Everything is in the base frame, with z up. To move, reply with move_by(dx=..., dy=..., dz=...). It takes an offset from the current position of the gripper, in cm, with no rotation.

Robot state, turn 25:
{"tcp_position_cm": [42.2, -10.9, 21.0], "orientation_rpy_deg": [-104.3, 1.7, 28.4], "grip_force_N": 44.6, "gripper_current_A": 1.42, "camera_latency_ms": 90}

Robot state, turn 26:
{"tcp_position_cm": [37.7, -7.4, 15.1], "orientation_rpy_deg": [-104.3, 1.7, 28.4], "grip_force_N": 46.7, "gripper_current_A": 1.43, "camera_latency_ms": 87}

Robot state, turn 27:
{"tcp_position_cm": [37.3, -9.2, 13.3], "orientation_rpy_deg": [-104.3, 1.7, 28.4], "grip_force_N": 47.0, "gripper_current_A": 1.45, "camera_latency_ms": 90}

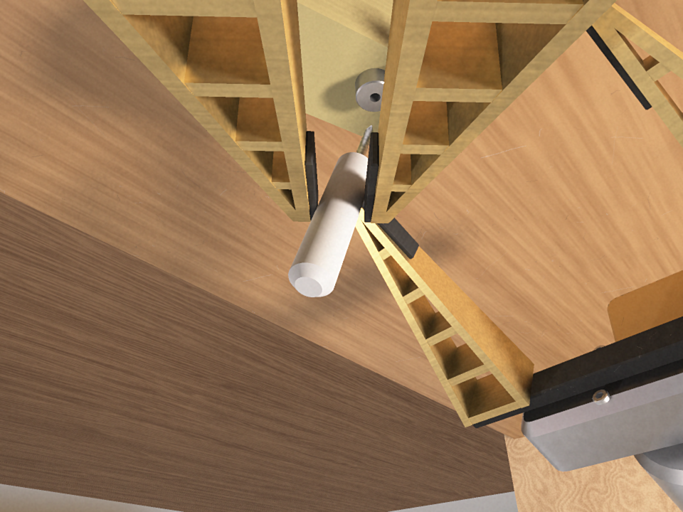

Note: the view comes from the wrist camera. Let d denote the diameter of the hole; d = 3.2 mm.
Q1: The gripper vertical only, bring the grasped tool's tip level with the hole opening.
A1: move_by(dx=0.0, dy=0.0, dz=-1.0)
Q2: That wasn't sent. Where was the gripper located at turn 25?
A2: [42.2, -10.9, 21.0]
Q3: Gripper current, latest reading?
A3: 1.45 A
